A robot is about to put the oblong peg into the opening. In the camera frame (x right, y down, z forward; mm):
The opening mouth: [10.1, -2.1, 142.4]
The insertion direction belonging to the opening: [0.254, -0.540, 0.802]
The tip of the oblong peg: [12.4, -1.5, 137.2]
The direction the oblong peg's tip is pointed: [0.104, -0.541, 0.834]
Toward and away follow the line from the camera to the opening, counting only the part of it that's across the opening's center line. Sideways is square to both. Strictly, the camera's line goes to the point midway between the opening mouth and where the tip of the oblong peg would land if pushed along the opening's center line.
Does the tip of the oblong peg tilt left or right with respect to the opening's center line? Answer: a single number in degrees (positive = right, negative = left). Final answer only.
-8
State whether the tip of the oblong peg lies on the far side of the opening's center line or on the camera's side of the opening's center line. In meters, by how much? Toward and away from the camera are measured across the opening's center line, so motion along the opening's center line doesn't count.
0.0032 m to the camera's side
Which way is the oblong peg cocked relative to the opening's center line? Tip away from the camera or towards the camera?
away
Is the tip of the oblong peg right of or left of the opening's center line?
right
